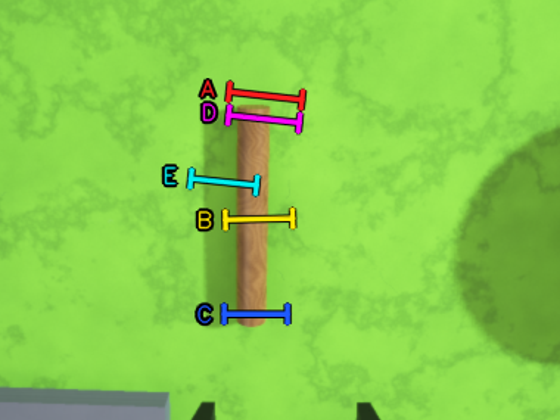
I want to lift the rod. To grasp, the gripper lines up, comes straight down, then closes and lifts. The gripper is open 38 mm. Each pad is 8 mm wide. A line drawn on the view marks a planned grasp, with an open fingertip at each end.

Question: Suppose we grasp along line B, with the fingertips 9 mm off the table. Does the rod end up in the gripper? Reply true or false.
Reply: true
